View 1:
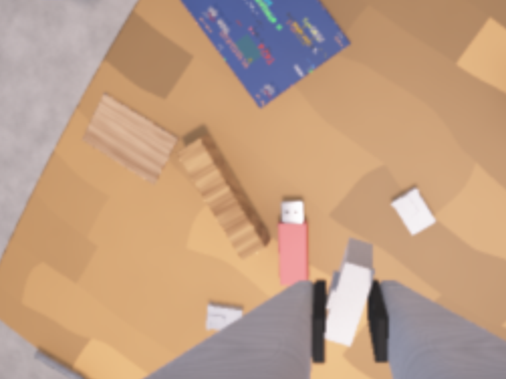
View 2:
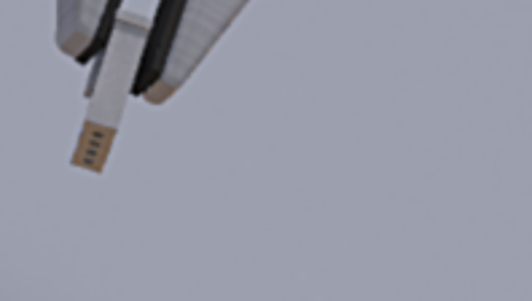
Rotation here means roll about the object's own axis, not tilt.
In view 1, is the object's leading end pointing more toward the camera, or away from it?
away
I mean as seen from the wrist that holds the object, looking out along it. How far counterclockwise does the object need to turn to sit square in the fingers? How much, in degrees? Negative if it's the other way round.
17
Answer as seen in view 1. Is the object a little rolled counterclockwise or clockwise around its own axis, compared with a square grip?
clockwise
